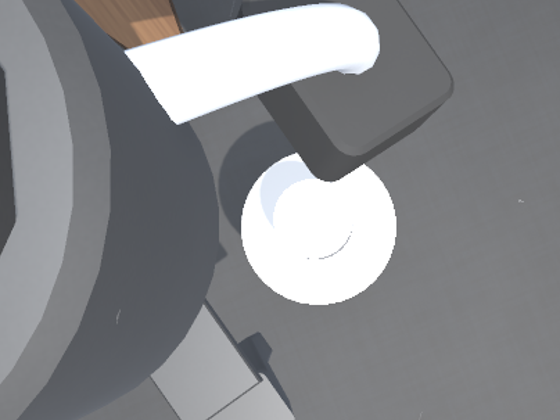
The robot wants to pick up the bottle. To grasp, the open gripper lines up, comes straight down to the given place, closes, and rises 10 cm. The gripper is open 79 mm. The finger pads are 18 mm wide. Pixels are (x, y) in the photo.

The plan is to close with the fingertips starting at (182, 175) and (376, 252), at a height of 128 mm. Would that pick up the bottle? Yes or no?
Yes
